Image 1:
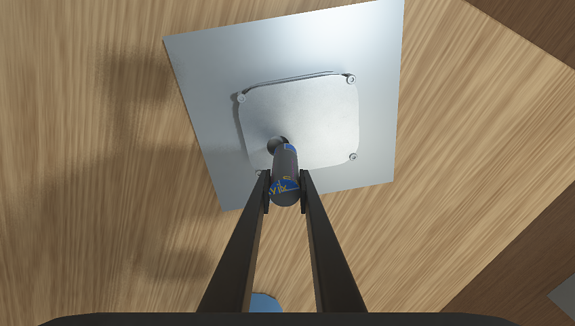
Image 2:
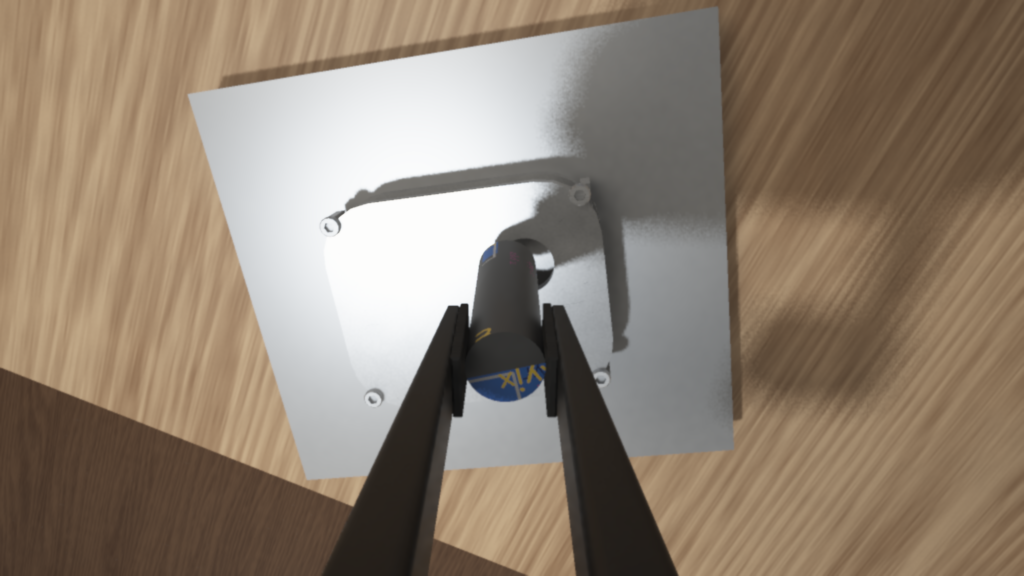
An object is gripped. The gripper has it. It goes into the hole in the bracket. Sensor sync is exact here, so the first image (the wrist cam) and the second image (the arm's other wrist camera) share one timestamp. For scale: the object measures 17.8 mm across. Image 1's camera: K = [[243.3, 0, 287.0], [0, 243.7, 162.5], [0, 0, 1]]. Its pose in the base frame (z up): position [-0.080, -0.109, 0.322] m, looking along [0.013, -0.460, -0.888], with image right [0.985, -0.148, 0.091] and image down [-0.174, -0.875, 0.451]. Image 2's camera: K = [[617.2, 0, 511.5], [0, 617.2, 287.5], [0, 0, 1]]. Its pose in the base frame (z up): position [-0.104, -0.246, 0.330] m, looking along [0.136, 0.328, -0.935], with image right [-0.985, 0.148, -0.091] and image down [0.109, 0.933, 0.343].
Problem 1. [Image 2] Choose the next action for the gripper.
Swing the object's back end 6° left and 2° to the near side, pivoting on its tip. Shift the object 5.5 mm right and 1.2 mm to the far side. Then guide it straight in.
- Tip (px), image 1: [285, 153]
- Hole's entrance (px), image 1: [278, 146]
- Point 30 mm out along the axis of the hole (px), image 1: [280, 163]
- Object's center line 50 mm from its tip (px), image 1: [284, 184]
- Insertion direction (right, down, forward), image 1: [-0.09, -0.45, 0.89]
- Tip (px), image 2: [507, 267]
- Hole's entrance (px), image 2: [525, 266]
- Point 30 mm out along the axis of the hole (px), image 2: [517, 299]
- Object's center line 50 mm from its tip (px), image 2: [505, 346]
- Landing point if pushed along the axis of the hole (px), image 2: [510, 258]
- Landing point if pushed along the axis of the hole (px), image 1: [284, 149]
